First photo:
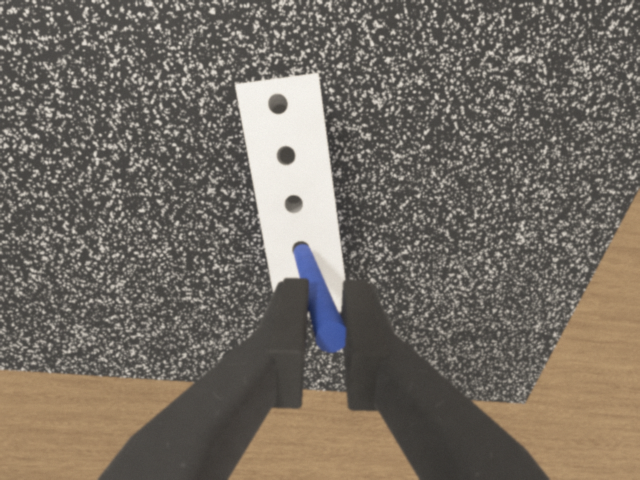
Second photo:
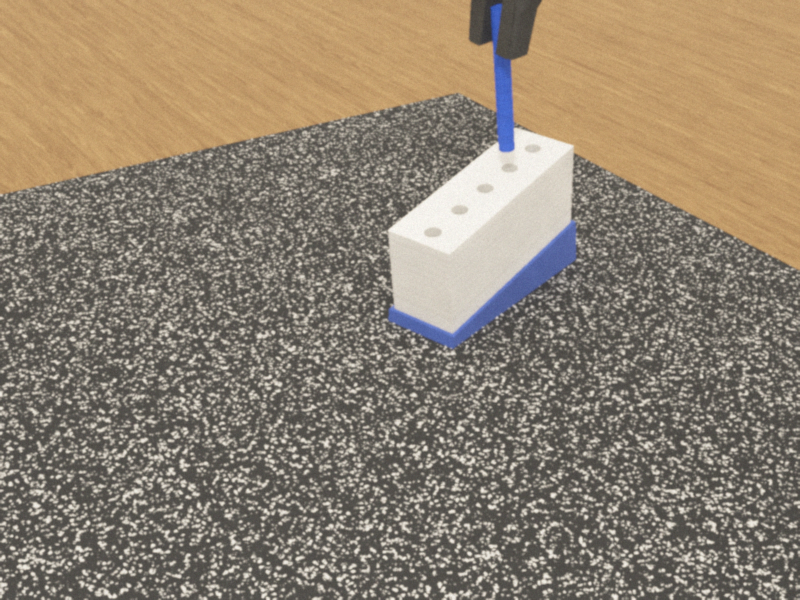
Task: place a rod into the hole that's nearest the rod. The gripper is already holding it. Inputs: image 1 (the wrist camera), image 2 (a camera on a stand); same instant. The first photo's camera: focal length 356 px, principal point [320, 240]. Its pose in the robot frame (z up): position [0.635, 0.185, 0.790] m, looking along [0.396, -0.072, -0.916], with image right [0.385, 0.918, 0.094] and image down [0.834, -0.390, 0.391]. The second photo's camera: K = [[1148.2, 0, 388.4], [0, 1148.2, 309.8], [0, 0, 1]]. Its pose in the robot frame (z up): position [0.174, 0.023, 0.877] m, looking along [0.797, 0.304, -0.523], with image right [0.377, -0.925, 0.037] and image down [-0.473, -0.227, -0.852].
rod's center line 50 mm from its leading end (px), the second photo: [502, 56]
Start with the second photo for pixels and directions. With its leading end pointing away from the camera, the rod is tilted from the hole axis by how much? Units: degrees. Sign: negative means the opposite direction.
-4
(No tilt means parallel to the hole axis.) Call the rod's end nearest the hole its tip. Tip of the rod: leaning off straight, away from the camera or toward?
Toward
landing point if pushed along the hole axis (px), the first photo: [302, 246]
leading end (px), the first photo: [302, 253]
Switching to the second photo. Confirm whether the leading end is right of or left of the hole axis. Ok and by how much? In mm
left, 1.4 mm
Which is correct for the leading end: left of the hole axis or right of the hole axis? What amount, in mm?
left, 1.4 mm
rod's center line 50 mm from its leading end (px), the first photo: [318, 297]
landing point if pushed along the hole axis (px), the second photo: [506, 168]
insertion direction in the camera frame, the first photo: [-0.07, -0.23, 0.97]
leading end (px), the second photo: [506, 148]
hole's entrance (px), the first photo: [300, 249]
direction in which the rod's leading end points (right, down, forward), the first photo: [-0.15, -0.25, 0.96]
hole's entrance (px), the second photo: [509, 168]
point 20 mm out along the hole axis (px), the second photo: [509, 134]
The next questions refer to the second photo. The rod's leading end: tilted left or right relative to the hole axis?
right
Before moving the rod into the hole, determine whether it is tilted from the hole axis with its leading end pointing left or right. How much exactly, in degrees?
right, 2 degrees
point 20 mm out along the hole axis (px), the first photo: [301, 261]
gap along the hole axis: 12.0 mm
